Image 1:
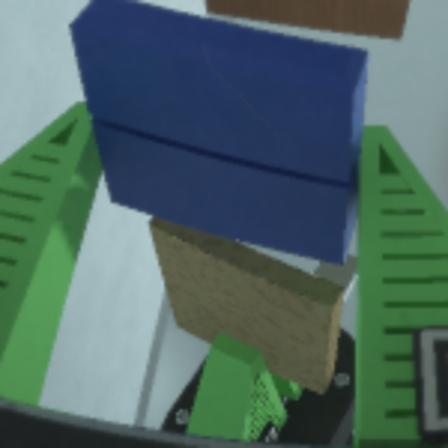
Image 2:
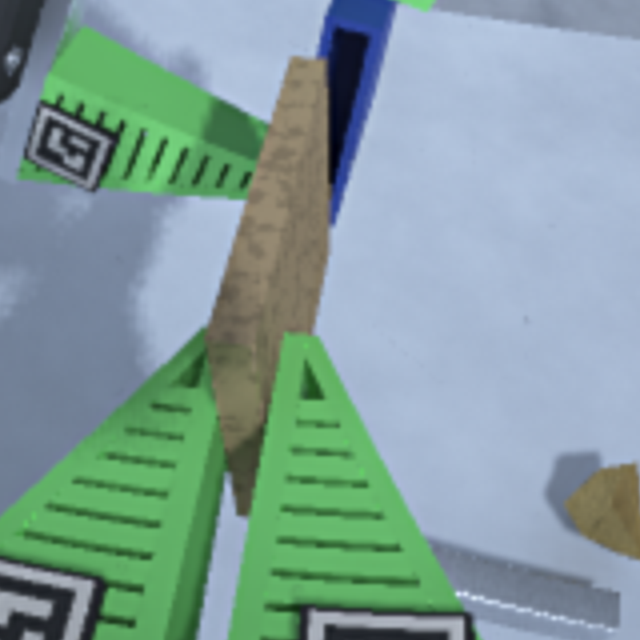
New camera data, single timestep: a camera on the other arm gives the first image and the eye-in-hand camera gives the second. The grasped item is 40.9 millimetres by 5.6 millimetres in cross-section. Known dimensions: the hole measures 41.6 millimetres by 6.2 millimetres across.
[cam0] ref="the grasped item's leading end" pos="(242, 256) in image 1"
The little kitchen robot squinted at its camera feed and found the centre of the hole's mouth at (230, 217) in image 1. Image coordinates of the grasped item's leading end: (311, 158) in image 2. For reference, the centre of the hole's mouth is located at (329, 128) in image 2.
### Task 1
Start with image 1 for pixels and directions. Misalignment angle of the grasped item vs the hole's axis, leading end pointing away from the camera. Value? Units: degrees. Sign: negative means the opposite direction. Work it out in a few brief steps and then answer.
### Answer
Leading end at (242, 256)
30 mm back along its center line: (248, 314)
If it were straight, that would be at (250, 323)
The difference has a component of 8.4 px away from the camera
At about 3.62 px/mm, that's 8.4 / 3.62 = 2.3 mm
Its rear end leans asin(2.3 / 30) = 4° that way, so its leading end points towards the camera
=> -4

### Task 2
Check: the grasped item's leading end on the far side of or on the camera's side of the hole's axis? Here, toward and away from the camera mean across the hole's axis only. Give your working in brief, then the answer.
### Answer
Image 1: leading end at (242, 256), hole at (230, 217)
Image 2: leading end at (311, 158), hole at (329, 128)
Let g be the gap along the axis, d the offset away from image 1's camera, and s the offset to the right in image 1
s ≈ 1.5 mm
In image 1 it looks 8.3 mm out along the axis: 0.59 g - 0.81 d + 0.01 s = 8.3
In image 2 it looks 5.7 mm out along the axis: 0.61 g + 0.25 d - 0.75 s = 5.7
Solving: g = 11.8 mm, d = -1.6 mm
=> Camera's side

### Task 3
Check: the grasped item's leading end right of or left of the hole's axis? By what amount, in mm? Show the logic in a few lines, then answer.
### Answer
Leading end at (242, 256), hole at (230, 217)
Gap along the axis ≈ 11.8 mm
Pushed straight in, it lands at (239, 224)
Its miss has a component of 7.9 px right
Scale that way ≈ 5.39 px/mm
Offset = 7.9 / 5.39 = 1.5 mm
=> Right, 1.5 mm

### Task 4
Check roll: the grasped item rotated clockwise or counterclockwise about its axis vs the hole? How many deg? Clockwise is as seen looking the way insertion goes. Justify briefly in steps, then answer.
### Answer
Across its leading end, its midline runs from (155, 213) to (339, 297)
Matched to the hole, that would run from (146, 226) to (345, 282)
So it's rolled about 11° counterclockwise
=> Counterclockwise, 11 deg
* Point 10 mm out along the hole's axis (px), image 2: (317, 162)
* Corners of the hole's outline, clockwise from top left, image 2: (334, 26), (370, 36), (326, 217), (294, 208)
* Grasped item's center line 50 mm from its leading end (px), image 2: (253, 400)
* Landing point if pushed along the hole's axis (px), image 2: (326, 117)

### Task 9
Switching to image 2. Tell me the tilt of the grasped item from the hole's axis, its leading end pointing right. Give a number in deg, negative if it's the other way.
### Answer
-4

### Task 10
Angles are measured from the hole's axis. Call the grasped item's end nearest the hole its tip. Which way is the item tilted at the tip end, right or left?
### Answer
Left
